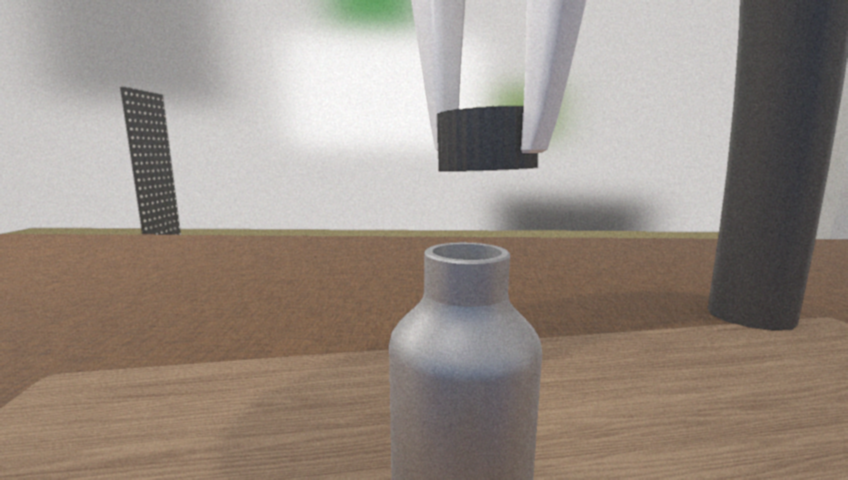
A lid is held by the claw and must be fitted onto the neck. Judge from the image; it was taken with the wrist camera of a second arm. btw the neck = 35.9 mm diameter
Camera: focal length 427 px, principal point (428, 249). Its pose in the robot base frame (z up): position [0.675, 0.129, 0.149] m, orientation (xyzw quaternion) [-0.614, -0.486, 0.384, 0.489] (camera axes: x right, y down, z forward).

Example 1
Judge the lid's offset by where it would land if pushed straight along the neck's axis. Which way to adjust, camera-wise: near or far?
Near.
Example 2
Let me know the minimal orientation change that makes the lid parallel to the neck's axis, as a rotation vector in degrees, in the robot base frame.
[-2, 2, 0]
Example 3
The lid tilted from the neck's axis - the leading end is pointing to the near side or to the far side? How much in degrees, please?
Near side, 1°
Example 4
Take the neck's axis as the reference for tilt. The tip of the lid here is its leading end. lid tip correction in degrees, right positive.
-3
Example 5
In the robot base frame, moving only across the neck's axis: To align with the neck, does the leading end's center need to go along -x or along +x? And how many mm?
+x, 8 mm
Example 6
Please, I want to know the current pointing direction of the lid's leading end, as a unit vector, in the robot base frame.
[0.03, 0.03, -1.00]
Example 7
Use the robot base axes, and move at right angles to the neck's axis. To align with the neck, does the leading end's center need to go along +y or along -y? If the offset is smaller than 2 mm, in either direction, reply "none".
-y
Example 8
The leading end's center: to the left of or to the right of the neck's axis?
Right
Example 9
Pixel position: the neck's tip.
(467, 251)
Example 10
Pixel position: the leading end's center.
(487, 169)
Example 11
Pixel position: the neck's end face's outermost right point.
(508, 252)
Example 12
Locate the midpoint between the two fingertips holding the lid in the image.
(486, 152)
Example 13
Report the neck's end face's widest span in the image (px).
82 px
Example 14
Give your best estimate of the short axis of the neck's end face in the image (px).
19 px
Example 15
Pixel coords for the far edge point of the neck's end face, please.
(468, 242)
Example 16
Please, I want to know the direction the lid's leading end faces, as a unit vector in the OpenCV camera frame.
[0.04, 0.98, 0.20]
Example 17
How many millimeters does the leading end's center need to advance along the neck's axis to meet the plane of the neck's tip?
33 mm
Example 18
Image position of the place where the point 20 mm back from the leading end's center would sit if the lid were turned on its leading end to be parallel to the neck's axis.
(489, 121)
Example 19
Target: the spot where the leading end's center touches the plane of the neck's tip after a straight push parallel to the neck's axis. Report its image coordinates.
(484, 246)
